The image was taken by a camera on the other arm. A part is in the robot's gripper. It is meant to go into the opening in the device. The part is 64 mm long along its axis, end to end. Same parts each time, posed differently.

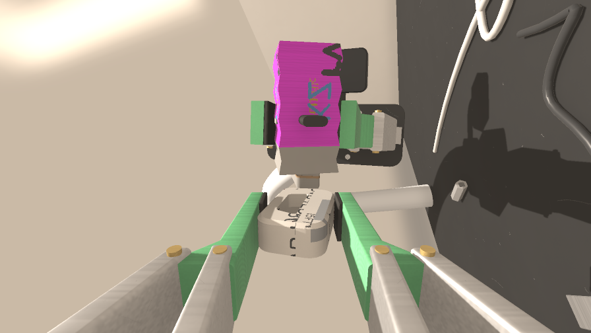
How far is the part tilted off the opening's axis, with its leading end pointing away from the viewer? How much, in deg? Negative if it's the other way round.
0
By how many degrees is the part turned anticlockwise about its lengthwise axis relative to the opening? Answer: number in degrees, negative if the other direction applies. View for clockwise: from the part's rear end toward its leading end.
24
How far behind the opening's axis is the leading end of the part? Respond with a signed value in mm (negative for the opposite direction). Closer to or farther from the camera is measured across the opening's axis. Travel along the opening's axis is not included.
-0.6
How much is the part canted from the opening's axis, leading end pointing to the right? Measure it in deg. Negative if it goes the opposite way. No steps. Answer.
0

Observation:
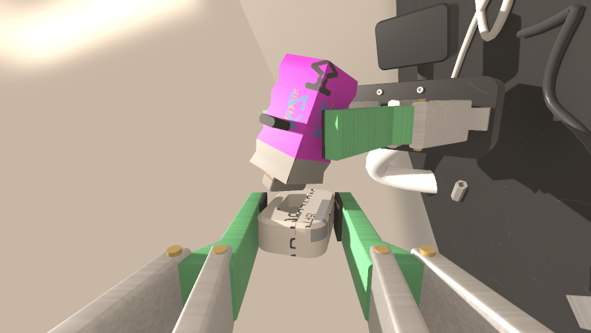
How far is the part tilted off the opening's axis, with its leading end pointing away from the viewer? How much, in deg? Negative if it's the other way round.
0
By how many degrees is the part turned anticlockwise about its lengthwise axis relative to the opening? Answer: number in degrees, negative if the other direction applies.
-27
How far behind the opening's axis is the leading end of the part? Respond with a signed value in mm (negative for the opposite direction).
2.4
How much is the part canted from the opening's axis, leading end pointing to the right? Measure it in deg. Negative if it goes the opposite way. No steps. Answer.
-19

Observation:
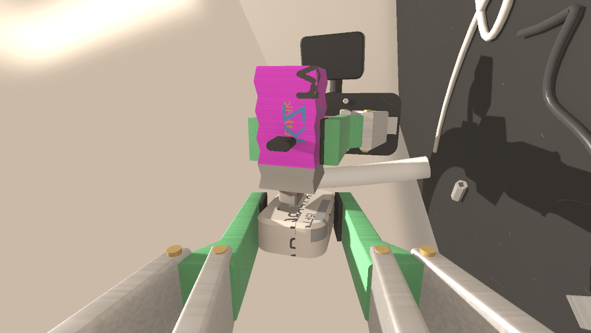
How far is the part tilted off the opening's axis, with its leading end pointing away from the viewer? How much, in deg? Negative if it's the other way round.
4
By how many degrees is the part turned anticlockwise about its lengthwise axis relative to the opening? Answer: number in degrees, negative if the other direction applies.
0
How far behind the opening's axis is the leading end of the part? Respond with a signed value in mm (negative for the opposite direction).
2.5
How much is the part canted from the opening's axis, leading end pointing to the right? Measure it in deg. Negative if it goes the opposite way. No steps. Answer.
0

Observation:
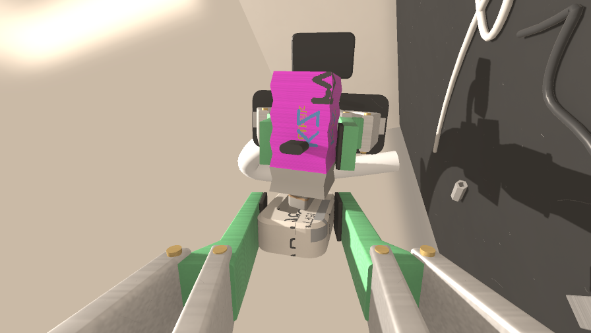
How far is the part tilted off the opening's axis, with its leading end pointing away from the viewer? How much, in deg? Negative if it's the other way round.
2
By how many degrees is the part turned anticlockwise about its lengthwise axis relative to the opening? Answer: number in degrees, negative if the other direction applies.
-3
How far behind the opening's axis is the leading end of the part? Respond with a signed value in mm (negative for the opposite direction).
1.7
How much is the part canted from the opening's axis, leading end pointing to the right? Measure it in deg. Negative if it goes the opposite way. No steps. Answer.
-2

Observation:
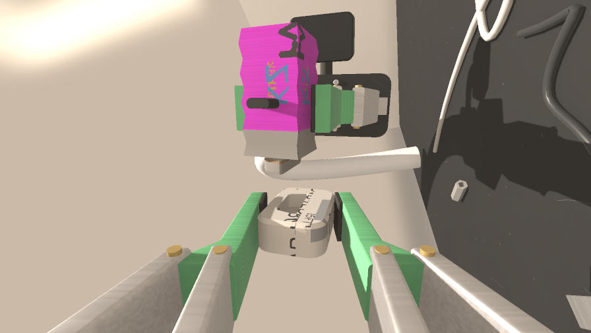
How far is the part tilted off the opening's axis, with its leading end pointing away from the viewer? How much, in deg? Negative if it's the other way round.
0
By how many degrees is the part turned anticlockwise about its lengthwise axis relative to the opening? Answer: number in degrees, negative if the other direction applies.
-5
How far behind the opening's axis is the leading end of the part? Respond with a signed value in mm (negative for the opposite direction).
1.5
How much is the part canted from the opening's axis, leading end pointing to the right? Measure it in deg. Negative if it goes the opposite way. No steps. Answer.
0

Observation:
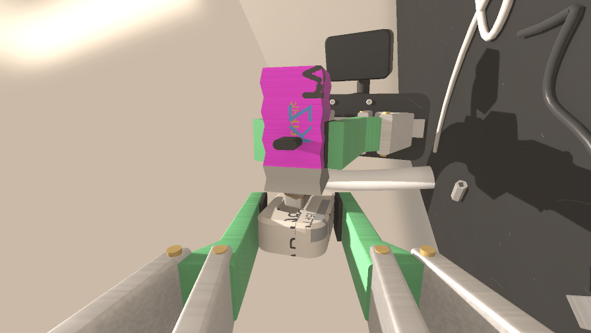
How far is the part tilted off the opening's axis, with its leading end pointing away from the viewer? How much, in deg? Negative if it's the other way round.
0
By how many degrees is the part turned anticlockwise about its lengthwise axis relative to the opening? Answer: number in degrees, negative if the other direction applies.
1
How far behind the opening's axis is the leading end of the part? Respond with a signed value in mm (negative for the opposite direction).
-0.8
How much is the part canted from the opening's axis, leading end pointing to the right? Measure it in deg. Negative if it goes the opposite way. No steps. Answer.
0

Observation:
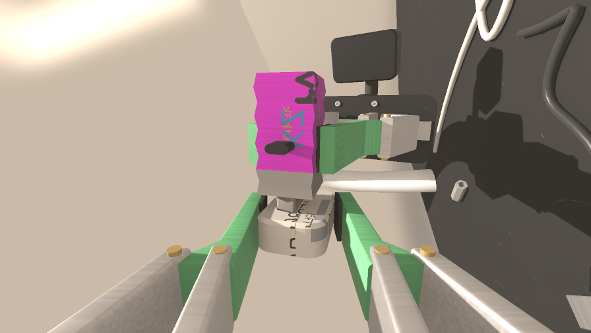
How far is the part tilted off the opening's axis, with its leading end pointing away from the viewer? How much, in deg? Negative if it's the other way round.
0
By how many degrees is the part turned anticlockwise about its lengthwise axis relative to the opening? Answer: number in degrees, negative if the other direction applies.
0
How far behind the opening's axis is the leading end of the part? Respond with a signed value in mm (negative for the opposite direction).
-0.1
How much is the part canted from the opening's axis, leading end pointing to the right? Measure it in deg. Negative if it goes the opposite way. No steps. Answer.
0

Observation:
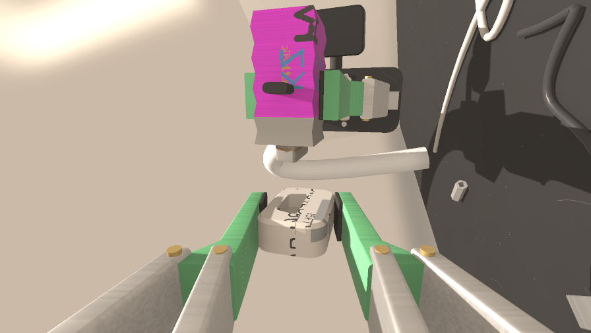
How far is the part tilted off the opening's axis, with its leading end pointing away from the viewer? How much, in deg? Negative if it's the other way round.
0
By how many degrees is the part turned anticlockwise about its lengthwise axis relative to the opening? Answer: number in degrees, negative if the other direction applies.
0
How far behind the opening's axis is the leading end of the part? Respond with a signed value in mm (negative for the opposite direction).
0.0
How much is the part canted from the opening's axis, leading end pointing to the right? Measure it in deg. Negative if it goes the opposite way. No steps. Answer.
0
